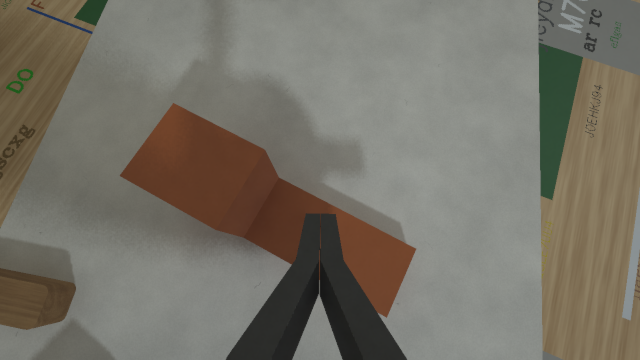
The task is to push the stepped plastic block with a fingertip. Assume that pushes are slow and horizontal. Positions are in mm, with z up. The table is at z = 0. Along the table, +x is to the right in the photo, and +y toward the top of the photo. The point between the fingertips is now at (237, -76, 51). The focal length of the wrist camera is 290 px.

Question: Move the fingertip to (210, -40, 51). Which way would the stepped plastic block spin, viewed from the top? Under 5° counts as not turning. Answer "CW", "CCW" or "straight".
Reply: CCW
